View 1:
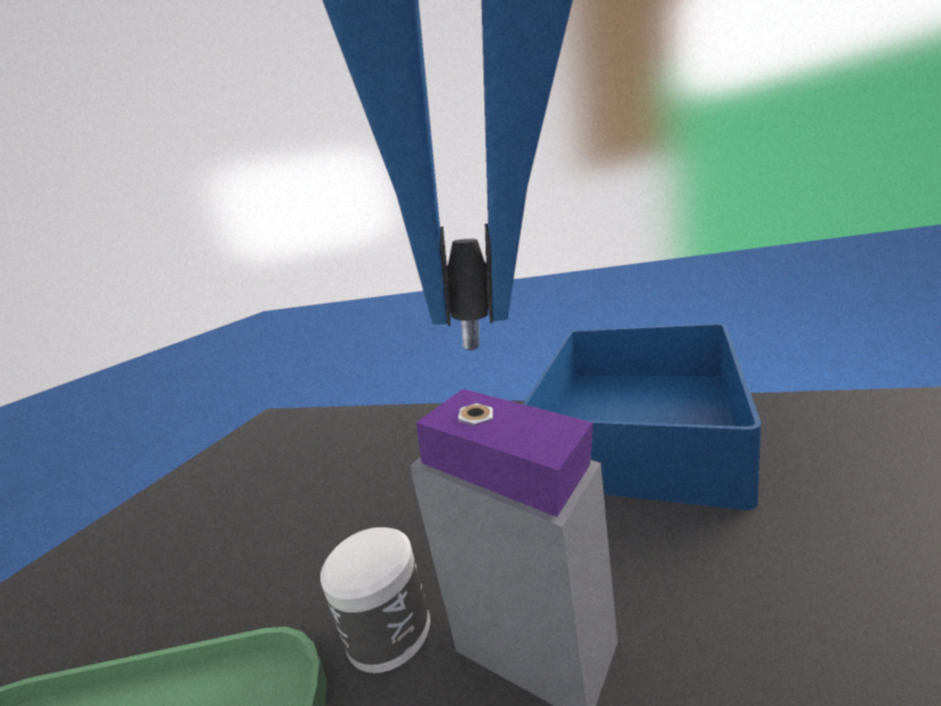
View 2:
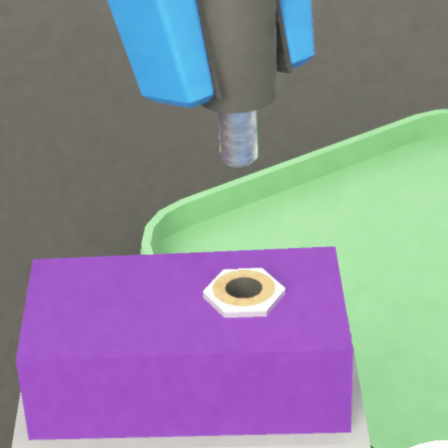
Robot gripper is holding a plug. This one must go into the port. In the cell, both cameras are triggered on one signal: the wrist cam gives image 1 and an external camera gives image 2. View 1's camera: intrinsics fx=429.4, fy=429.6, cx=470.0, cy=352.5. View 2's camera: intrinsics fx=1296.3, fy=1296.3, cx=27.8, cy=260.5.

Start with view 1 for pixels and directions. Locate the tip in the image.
(471, 348)
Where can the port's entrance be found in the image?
(475, 412)
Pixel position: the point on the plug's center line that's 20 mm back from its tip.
(467, 286)
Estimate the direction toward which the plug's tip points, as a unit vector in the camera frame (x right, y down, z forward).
[0.06, 0.92, 0.39]
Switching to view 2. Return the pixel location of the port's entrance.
(243, 287)
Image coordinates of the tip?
(239, 160)
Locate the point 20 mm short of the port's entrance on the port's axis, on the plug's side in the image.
(240, 180)
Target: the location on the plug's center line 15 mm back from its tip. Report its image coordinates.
(235, 69)
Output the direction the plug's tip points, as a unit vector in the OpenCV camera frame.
[0.12, 0.82, 0.56]
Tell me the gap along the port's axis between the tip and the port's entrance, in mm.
23.4 mm
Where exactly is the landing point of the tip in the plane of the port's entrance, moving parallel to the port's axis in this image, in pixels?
(243, 288)
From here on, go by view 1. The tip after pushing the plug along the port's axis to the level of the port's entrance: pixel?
(475, 412)
